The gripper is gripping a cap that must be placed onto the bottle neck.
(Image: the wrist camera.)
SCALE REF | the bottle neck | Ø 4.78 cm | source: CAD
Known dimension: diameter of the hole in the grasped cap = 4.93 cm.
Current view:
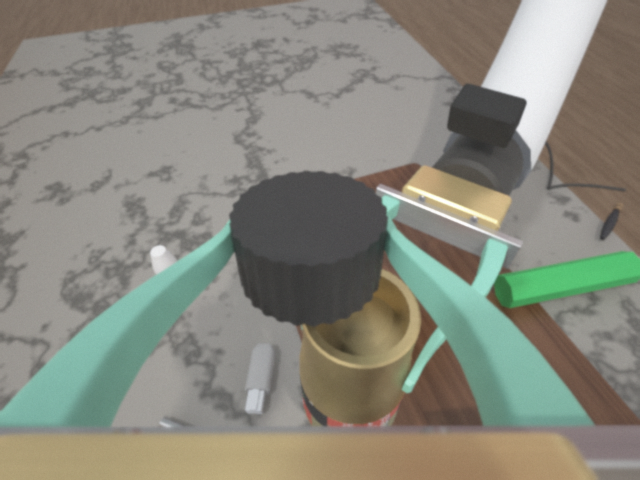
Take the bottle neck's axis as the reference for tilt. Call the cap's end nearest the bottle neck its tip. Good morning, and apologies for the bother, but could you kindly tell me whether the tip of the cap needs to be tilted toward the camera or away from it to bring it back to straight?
Away
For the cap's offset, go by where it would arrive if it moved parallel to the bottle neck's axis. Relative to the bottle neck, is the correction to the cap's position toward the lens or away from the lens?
Toward the lens
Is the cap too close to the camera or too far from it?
Too far
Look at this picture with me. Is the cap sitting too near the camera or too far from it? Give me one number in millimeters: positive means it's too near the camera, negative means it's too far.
-7 mm
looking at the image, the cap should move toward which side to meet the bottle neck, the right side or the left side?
the right side
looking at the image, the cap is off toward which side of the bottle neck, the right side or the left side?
the left side
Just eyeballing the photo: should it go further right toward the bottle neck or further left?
It should go further right.
